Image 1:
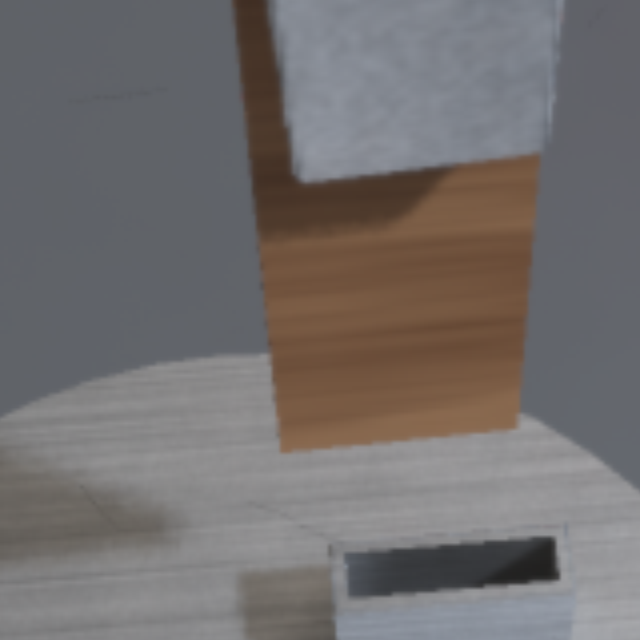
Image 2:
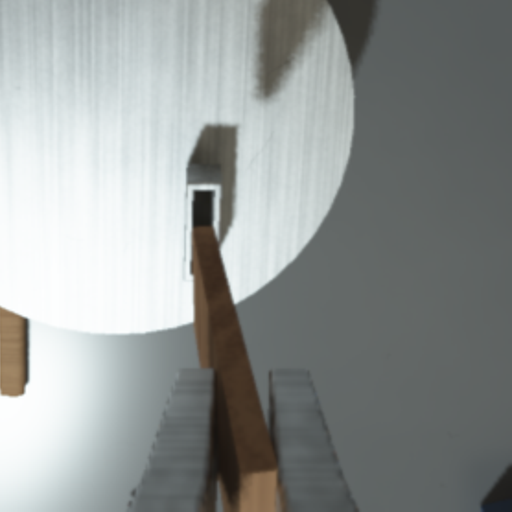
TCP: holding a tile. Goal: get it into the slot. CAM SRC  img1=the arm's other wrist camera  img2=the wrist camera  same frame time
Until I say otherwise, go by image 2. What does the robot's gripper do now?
Tilt the tile's tail end 6° to the left and 2° toward the viewer, pivoting on its tip. Turn it 3° clockwise, as seen from its tail end. Move the tile 4.1 mm away from the viewer. Then push it straight in.
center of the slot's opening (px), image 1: (451, 567)
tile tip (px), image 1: (396, 423)
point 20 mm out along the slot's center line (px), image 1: (451, 447)
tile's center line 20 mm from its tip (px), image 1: (394, 232)
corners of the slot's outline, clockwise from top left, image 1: (343, 553), (554, 535), (560, 580), (347, 599)
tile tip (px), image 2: (203, 274)
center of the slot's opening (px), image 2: (202, 233)
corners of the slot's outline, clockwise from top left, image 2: (192, 189), (215, 189), (211, 275), (189, 275)
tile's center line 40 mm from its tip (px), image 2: (241, 459)
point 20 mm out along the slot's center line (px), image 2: (202, 284)
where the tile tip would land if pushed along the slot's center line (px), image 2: (202, 214)
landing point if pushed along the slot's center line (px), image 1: (405, 571)
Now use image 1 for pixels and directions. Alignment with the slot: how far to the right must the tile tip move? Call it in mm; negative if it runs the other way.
4.1
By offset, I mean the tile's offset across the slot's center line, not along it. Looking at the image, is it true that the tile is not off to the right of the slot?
Yes
